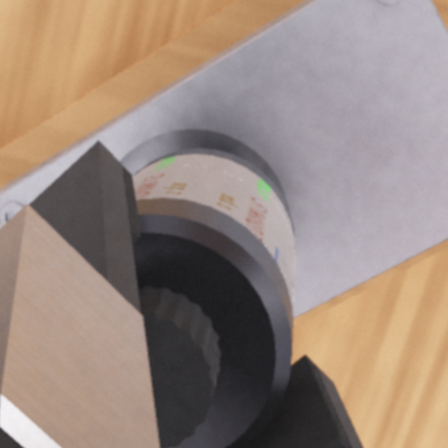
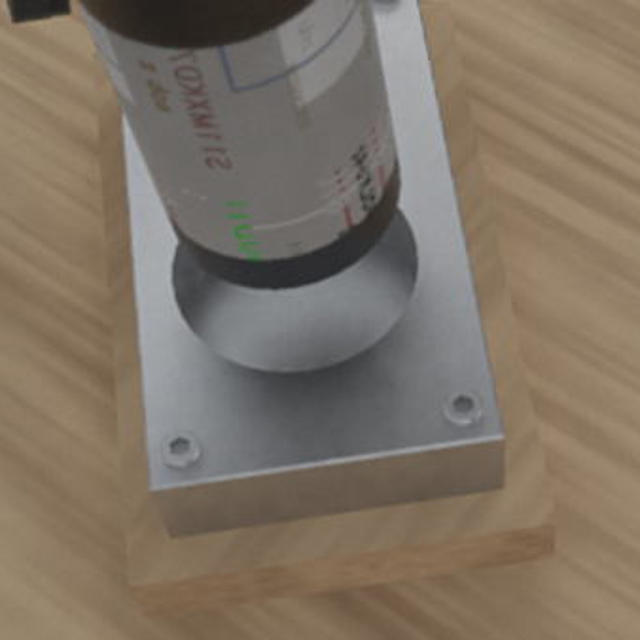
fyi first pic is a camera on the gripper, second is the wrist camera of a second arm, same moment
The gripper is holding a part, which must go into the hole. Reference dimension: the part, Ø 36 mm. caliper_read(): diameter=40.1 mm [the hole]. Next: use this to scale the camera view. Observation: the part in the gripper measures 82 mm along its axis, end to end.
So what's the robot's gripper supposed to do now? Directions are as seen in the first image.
Swing the part's back end 2.5° to the right and 2.3° toward the bottom of the picture, pivoting on its leading end. Shift the part 2.4 mm to the left. Then slide it straight in.

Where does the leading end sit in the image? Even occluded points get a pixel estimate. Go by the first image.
(199, 240)

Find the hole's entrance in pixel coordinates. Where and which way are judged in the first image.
(191, 226)

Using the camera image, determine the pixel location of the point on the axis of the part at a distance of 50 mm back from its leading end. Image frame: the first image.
(169, 311)

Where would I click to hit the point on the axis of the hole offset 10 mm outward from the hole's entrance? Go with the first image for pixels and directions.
(188, 238)

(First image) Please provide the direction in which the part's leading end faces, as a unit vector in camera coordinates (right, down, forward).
[0.20, -0.27, 0.94]

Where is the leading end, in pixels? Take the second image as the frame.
(286, 197)

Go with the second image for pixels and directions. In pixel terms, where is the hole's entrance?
(294, 264)

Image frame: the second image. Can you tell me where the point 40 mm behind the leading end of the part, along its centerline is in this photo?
(234, 21)

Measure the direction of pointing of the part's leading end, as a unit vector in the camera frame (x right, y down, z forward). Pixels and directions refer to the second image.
[0.12, 0.43, 0.89]

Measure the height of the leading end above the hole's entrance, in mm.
14.7 mm

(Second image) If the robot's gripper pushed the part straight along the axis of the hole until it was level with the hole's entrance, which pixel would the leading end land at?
(296, 251)

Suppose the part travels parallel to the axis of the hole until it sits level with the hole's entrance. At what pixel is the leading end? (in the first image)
(203, 222)

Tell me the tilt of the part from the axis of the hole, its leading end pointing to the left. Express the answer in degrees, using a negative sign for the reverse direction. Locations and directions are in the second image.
-3.4

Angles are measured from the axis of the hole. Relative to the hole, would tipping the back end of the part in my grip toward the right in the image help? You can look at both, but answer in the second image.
Yes
